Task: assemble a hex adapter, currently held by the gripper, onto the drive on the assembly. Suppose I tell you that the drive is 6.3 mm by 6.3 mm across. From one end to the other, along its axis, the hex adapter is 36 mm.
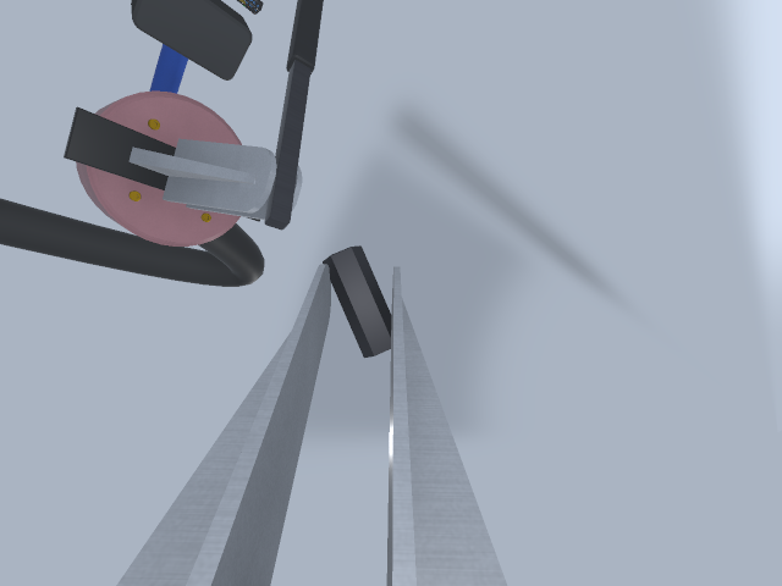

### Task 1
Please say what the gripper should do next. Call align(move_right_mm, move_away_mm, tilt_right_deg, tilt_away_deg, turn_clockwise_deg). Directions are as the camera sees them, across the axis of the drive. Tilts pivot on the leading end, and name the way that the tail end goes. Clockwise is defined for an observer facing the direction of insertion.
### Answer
align(-21.6, -7.3, -29, -13, 35)
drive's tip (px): [276, 224]
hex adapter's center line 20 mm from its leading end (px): [364, 306]
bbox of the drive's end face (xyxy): [265, 218, 288, 230]
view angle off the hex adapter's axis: 82 deg
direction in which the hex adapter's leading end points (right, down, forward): [-0.40, -0.92, 0.00]
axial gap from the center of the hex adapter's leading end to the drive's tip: 0.003 m
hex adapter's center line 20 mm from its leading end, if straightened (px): [337, 309]
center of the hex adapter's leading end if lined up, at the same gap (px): [275, 234]
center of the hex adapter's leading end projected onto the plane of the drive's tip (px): [342, 244]
